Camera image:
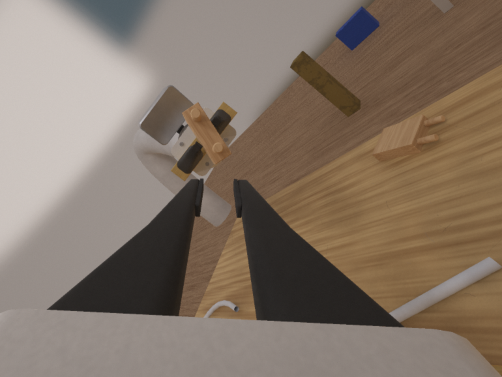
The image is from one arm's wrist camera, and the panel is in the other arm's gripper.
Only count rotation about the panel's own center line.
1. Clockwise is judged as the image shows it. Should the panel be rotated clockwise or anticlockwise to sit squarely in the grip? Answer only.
Anticlockwise
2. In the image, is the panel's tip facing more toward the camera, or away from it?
Toward
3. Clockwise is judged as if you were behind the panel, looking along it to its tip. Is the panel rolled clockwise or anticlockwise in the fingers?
Anticlockwise
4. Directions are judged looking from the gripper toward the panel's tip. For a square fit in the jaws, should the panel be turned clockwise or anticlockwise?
Clockwise
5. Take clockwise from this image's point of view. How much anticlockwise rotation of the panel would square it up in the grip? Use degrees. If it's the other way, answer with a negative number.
+19
